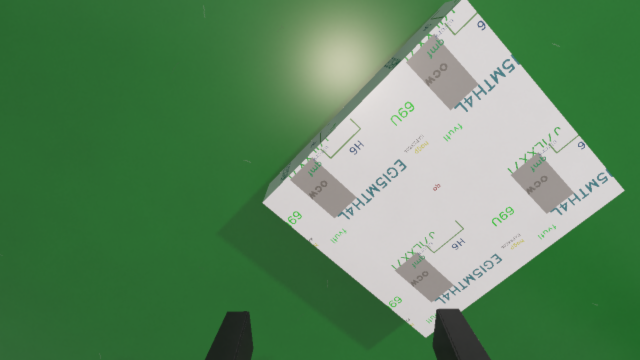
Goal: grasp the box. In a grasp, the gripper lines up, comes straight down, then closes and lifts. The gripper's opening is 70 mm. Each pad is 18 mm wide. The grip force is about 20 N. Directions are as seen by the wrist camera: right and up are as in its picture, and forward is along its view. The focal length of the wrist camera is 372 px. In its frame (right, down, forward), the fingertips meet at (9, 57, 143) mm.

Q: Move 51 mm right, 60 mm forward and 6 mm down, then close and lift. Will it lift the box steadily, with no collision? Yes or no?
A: No
